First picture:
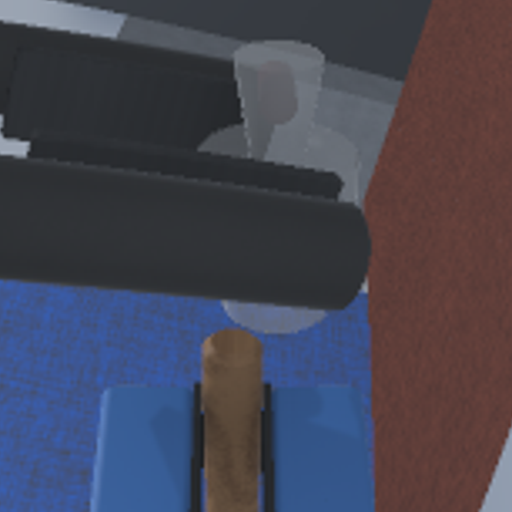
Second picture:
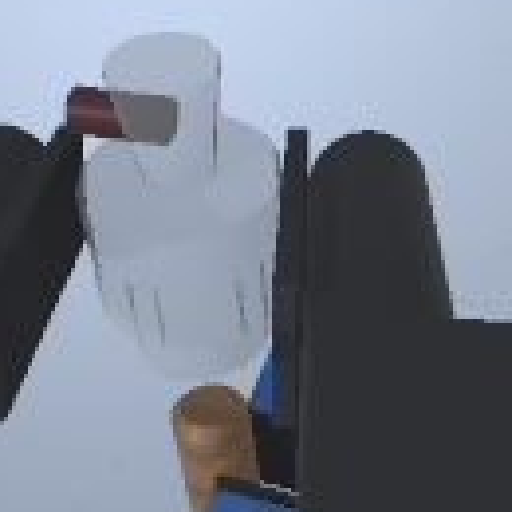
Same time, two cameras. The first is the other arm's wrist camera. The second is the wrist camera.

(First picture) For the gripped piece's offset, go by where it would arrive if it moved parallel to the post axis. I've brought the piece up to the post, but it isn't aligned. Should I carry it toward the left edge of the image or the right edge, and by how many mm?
The left edge, 6.1 mm
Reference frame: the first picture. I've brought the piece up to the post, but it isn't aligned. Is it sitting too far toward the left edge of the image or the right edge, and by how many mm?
The right edge, 6.1 mm
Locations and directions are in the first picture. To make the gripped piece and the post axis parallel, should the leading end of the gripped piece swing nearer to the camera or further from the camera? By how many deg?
Nearer, 1 degree
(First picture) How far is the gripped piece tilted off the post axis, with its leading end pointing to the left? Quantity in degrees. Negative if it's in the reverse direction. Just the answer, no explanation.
-1
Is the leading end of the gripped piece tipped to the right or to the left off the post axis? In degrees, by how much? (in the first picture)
Right, 1 degree
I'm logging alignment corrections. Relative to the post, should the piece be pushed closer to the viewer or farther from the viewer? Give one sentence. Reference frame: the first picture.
It should be pushed closer to the viewer.
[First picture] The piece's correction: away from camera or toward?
Toward the camera.
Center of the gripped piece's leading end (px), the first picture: (276, 302)
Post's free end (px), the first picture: (232, 341)
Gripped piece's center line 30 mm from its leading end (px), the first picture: (278, 103)
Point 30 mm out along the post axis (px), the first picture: (232, 145)
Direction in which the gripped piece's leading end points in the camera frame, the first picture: [0.01, 0.80, 0.60]
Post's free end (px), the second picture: (208, 405)
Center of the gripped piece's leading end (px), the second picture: (204, 332)
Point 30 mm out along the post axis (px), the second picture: (168, 196)
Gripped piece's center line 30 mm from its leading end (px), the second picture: (169, 117)
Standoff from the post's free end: 5.2 mm
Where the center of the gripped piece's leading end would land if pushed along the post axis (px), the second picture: (210, 363)
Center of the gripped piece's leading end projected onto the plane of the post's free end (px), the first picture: (275, 333)
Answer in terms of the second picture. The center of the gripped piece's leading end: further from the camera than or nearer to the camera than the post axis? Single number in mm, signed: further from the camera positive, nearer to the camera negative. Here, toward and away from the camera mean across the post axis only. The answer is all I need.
6.3
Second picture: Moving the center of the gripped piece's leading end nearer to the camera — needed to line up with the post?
Yes
